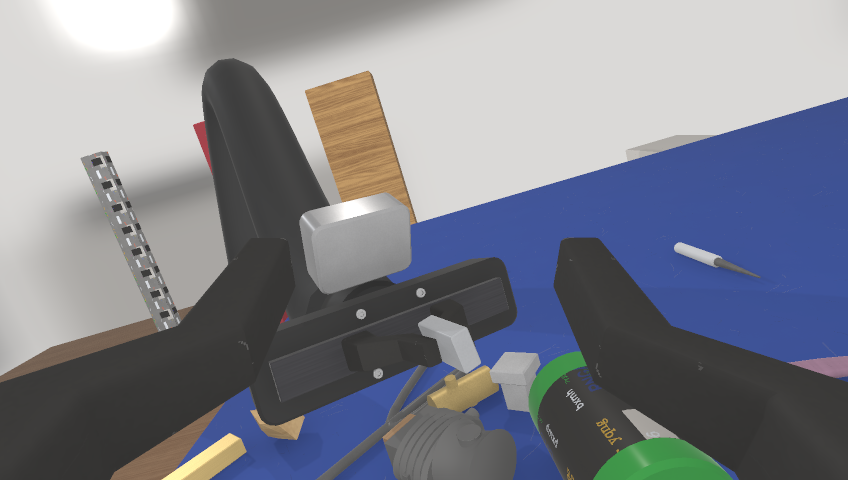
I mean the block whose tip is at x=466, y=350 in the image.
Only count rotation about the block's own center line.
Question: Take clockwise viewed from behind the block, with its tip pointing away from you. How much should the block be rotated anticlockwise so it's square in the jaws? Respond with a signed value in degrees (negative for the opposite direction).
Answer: 10
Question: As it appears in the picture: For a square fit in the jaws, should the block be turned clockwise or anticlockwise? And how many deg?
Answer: Clockwise, 10 deg
